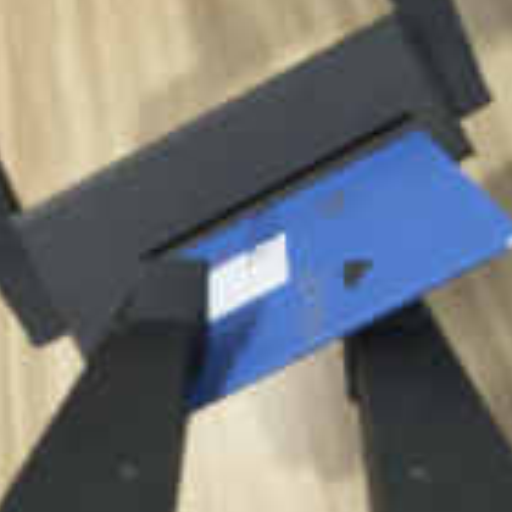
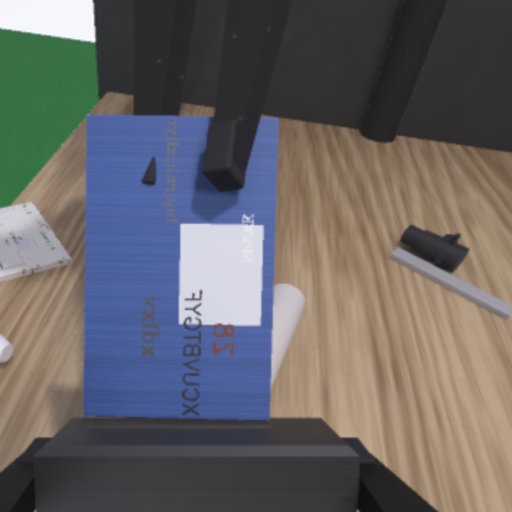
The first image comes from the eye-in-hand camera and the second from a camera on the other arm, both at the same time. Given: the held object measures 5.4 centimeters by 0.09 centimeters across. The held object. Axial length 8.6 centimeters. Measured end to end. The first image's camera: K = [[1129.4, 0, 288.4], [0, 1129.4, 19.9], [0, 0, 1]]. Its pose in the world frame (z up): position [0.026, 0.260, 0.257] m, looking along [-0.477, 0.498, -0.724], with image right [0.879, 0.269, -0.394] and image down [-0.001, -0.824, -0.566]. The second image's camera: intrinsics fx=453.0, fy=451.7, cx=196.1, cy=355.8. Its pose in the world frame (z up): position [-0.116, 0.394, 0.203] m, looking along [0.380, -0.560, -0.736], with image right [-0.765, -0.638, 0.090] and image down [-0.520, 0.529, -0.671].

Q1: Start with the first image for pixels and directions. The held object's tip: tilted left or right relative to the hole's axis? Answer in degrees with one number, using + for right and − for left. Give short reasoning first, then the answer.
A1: Tip at [286, 201]
50 mm back along its center line: [288, 271]
If it were straight, that would be at [279, 236]
The difference has a component of 9.3 px right
At about 7.48 px/mm, that's 9.3 / 7.48 = 1.2 mm
Its rear end leans asin(1.2 / 50) = 1° that way, so its tip points left
Answer: -1
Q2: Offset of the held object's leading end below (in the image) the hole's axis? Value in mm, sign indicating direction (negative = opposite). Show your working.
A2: Tip at [286, 201], hole at [278, 188]
Gap along the axis ≈ 1.7 mm
Pushed straight in, it lands at [286, 200]
Its miss has a component of 12.5 px down in the image
Scale that way ≈ 5.62 px/mm
Offset = 12.5 / 5.62 = 2.2 mm
Answer: +2.2
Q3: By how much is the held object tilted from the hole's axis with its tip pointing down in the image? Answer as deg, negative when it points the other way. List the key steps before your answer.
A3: Tip at [286, 201]
50 mm back along its center line: [288, 271]
If it were straight, that would be at [279, 236]
The difference has a component of 35.2 px down in the image
At about 7.56 px/mm, that's 35.2 / 7.56 = 4.7 mm
Its rear end leans asin(4.7 / 50) = 5° that way, so its tip points up in the image
Answer: -5
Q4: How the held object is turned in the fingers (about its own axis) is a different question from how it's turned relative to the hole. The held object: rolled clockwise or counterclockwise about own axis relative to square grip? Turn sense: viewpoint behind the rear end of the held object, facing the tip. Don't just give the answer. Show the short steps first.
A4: Across its tip, its midline runs from [158, 268] to [413, 134]
Square in the fingers, that would run from [142, 200] to [430, 202]
So it's rolled about 28° counterclockwise
Answer: Counterclockwise
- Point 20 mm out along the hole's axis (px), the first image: [275, 198]
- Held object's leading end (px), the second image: [176, 418]
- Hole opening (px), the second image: [176, 426]
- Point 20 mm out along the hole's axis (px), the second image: [176, 357]
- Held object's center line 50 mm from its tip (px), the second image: [180, 245]
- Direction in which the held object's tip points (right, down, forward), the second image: [-0.02, 1.00, 0.04]
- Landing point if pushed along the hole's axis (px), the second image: [176, 424]
